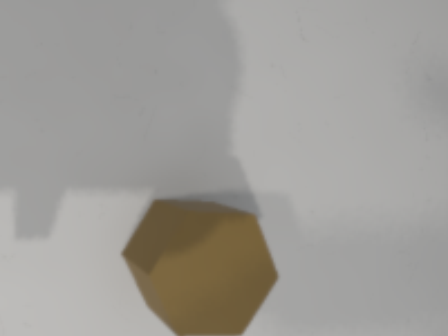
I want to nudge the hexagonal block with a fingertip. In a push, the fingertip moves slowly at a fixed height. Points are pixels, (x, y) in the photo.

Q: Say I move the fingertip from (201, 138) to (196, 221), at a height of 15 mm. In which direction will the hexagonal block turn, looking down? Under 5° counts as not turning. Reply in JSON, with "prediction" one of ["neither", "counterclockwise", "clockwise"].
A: {"prediction": "neither"}
